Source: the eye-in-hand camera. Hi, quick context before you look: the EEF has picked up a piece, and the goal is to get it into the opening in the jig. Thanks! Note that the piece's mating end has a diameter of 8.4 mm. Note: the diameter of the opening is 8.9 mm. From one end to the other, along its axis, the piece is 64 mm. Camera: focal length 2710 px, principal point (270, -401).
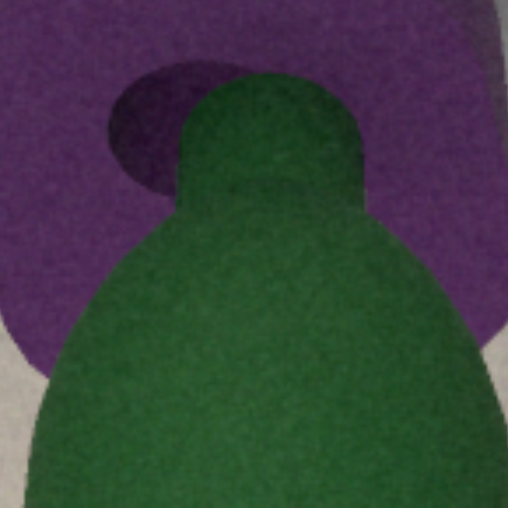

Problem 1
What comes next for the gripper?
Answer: Tilt the piece's tail end 7° away from the camera, pivoting on its leading end. Move the piece 3 mm left. Then push it straight in.
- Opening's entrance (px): (204, 132)
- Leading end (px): (270, 145)
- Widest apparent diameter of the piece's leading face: 174 px
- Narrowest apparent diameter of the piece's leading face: 142 px
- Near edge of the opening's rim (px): (203, 60)
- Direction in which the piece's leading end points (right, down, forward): [0.00, -0.42, 0.91]
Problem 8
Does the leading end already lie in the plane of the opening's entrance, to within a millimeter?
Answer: Yes
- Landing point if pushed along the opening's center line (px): (270, 134)
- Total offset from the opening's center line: 3 mm
